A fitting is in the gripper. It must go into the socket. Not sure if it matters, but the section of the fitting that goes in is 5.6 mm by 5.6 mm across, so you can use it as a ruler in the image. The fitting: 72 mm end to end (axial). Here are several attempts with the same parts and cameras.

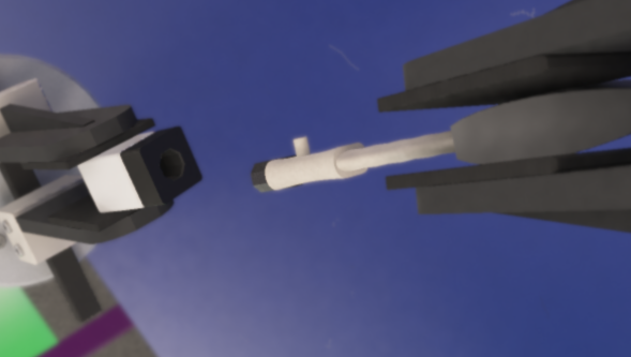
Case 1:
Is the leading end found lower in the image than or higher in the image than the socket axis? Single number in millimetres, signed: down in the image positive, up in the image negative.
5
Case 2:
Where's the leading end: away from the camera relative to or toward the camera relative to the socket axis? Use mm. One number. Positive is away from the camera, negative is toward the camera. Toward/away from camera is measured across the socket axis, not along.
-4

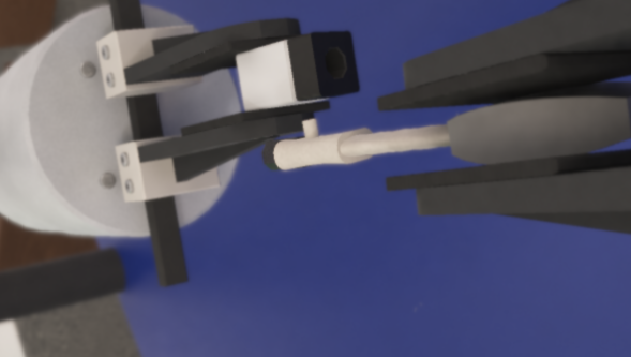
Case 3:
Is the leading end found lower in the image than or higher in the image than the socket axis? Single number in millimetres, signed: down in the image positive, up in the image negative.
15
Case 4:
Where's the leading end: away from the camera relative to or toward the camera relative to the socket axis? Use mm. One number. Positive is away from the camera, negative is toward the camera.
-26

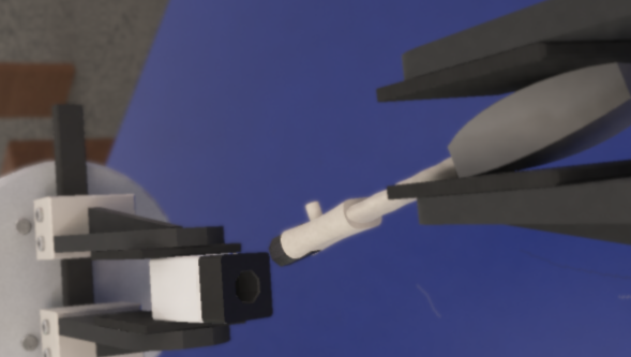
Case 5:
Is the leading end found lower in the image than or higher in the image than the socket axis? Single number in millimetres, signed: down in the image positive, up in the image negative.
-6
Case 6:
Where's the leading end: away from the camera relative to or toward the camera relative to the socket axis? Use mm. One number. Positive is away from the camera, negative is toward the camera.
-2

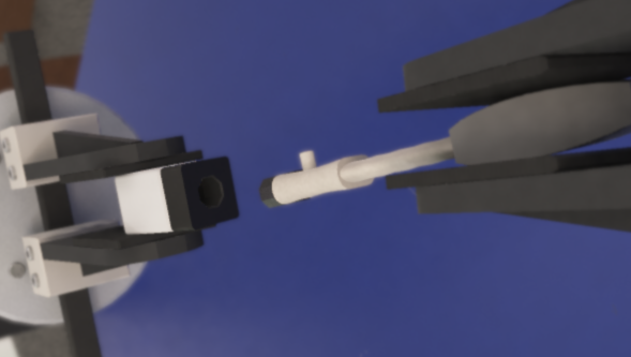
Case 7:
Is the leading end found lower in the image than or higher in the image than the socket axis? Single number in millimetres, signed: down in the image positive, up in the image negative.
2
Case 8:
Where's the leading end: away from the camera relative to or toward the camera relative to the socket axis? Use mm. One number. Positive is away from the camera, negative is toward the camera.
0

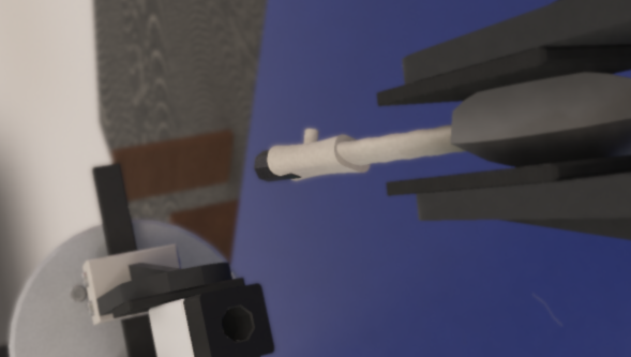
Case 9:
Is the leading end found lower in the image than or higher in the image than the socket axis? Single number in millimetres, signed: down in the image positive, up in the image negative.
-26
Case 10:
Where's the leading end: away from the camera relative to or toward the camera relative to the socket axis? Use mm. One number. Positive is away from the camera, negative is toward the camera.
15

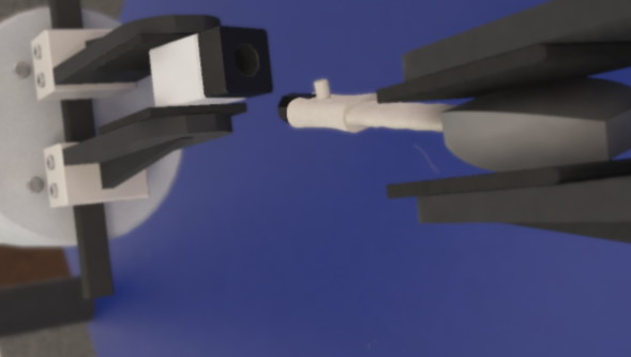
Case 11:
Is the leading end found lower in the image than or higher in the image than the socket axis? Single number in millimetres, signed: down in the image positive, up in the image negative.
11

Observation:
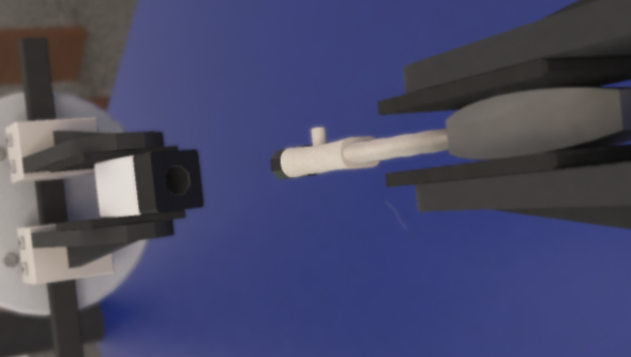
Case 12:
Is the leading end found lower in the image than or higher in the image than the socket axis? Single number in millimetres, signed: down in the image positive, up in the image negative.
0
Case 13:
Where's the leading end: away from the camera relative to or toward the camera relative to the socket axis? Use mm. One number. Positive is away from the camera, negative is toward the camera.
0

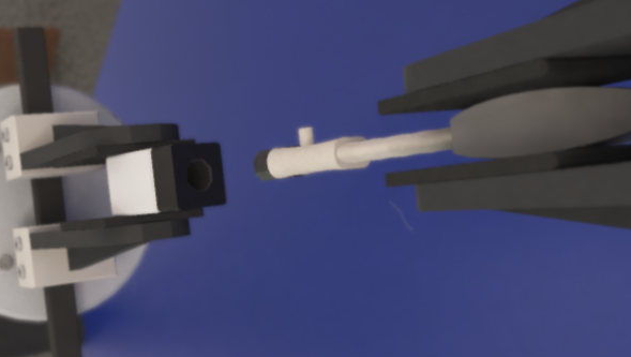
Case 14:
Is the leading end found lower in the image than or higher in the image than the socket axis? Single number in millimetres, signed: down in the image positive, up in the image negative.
0
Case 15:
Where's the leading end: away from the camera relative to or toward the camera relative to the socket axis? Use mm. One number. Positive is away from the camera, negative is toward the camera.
0
